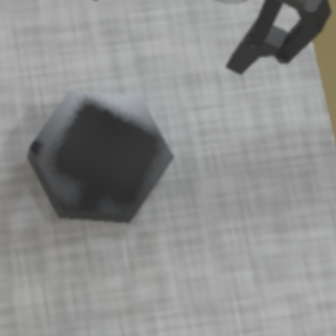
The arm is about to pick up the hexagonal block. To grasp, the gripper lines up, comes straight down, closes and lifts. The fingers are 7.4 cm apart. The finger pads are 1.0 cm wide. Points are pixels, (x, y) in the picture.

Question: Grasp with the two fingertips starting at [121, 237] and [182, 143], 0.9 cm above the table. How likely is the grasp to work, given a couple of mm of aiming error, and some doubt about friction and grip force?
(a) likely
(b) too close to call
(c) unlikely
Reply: b
